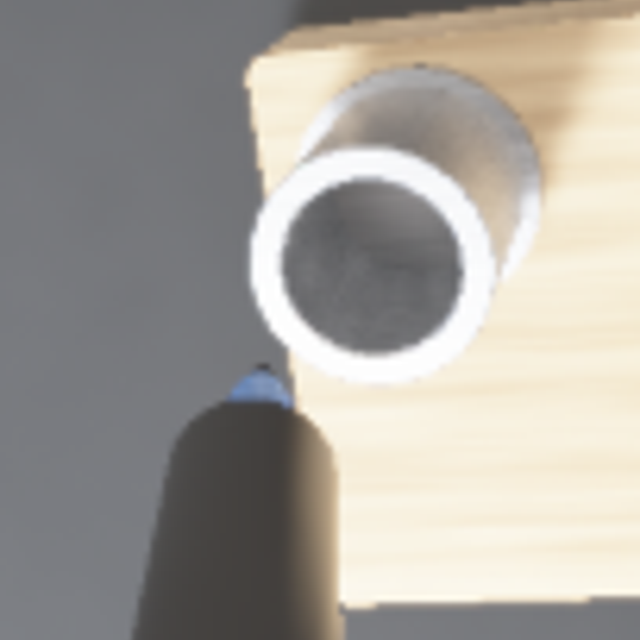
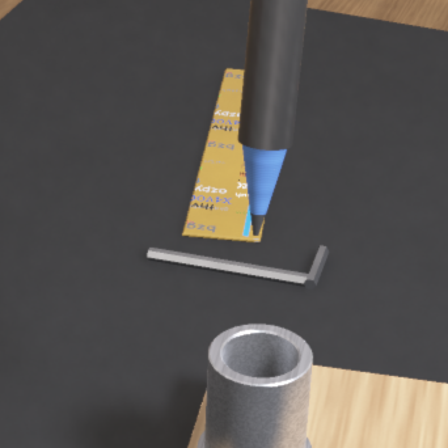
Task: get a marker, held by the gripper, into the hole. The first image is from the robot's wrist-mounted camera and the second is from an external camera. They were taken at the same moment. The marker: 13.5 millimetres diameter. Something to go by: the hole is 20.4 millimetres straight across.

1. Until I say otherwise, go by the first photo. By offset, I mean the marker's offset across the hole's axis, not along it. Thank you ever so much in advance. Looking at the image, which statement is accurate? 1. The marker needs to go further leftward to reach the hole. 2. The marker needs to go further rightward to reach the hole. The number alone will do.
2
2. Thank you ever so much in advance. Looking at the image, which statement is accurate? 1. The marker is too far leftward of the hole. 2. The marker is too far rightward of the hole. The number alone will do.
1
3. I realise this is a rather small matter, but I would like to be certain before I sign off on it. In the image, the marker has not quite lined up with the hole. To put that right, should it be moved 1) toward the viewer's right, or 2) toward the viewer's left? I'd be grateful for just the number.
1
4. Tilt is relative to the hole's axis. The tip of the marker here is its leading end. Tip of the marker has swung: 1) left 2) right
1
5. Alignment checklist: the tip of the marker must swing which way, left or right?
right
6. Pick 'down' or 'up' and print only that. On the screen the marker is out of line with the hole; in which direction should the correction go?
down
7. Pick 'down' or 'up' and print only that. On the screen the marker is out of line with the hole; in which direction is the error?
up
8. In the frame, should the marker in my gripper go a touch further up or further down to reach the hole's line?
down
